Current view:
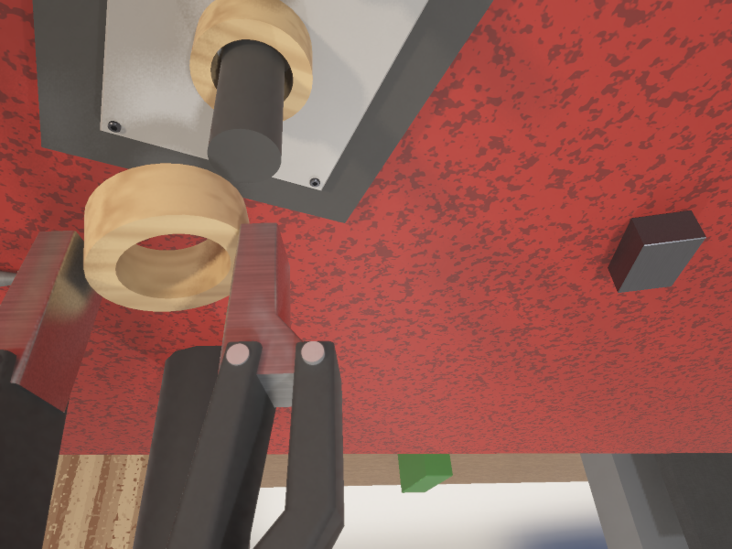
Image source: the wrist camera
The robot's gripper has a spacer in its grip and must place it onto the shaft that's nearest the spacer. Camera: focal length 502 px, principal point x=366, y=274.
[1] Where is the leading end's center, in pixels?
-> x=170, y=218
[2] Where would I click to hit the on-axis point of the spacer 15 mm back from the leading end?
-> x=174, y=262
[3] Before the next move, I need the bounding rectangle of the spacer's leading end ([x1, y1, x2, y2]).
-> [85, 162, 245, 263]
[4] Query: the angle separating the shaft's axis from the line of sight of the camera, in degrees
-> 44°
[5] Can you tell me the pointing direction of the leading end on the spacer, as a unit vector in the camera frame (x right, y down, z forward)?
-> [-0.28, -0.81, 0.52]
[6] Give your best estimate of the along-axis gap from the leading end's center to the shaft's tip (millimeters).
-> 22.7 mm
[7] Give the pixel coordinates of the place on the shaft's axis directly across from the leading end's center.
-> x=239, y=214
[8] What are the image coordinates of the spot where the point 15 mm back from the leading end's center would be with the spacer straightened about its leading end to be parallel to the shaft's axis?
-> x=161, y=263
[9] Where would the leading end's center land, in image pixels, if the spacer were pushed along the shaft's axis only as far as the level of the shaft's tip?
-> x=181, y=161
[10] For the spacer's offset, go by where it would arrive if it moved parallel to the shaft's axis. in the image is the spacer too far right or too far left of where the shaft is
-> too far left
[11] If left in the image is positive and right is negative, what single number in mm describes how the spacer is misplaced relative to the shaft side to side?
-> +17.8 mm
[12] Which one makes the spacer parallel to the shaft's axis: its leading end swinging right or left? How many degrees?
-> Right, 12°
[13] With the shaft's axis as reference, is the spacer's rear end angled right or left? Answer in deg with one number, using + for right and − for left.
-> +12
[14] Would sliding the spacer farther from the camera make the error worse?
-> Yes
